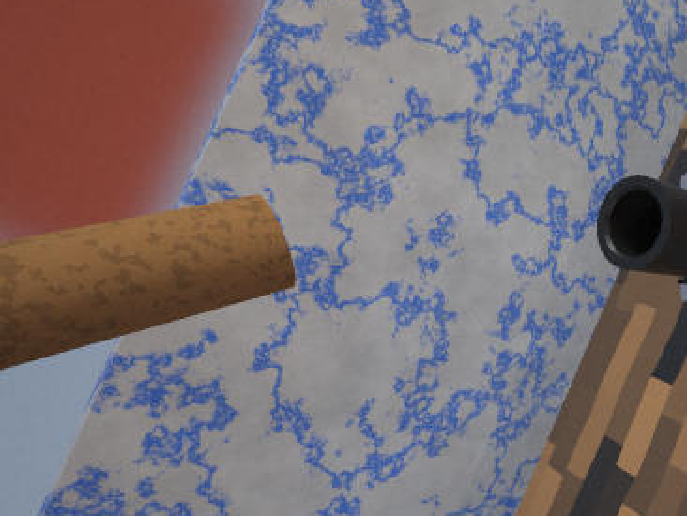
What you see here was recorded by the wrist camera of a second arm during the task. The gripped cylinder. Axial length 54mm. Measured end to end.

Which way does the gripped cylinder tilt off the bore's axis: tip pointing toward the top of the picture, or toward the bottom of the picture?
up
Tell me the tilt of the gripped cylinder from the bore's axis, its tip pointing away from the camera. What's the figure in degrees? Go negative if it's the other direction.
-5
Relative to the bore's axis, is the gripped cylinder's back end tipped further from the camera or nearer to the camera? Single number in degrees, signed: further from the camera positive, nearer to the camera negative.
5
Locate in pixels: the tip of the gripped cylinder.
[274, 242]
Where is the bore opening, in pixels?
[631, 222]
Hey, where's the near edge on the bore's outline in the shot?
[658, 226]
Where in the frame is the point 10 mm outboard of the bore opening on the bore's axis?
[582, 211]
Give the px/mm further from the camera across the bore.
5.6
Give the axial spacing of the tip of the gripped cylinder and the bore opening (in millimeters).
45.2 mm
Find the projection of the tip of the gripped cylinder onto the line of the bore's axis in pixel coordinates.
[282, 144]
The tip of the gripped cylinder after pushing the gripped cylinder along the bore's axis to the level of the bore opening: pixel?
[623, 278]
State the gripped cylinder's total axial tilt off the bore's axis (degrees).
22 degrees
